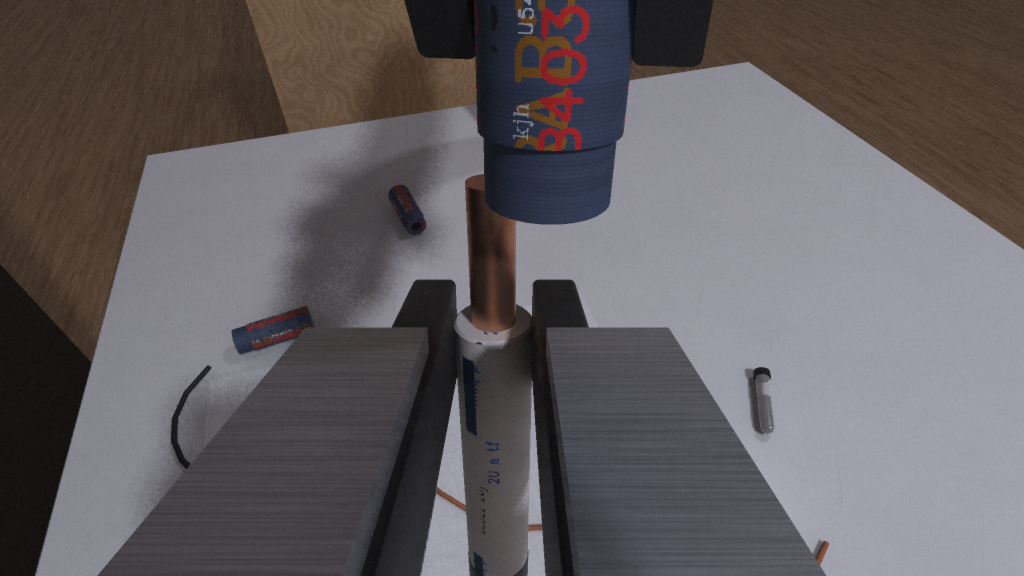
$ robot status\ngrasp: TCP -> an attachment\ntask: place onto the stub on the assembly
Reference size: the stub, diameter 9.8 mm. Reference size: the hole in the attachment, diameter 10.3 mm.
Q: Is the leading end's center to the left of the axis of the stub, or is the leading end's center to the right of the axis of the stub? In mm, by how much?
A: 10.3 mm right
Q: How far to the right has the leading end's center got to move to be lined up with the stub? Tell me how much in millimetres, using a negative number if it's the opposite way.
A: -10.3
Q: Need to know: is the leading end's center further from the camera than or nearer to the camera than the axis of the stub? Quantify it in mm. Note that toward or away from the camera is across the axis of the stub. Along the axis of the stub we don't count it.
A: 9.7 mm nearer
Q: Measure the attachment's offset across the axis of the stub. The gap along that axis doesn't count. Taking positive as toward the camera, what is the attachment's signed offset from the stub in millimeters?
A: +9.7 mm
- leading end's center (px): [547, 199]
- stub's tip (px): [490, 181]
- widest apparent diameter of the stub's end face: 51 px
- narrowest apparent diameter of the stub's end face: 17 px
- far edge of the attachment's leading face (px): [544, 178]
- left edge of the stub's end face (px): [464, 181]
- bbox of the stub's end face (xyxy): [464, 173, 516, 190]
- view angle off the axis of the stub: 70.5°
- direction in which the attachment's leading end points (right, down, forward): [-0.01, 0.86, 0.51]
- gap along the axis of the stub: 0.2 mm
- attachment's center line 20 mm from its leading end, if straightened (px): [551, 78]
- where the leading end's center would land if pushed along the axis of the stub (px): [547, 200]
